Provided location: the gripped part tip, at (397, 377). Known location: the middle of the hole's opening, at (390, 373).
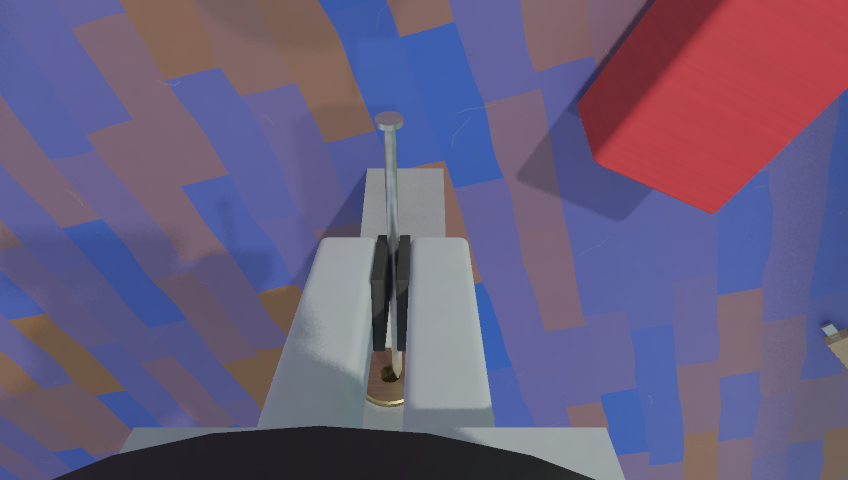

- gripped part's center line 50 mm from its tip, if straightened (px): (390, 208)
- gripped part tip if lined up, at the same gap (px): (389, 371)
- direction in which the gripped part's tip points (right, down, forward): [0.00, 0.78, 0.63]
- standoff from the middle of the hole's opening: 1 mm
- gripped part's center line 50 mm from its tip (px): (391, 194)
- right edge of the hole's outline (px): (400, 373)
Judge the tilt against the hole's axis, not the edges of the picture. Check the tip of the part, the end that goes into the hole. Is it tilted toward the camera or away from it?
Toward the camera
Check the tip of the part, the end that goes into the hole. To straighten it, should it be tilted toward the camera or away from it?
Away from it
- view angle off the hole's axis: 36 deg
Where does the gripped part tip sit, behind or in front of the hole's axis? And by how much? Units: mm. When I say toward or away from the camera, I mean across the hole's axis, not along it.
in front, 2 mm
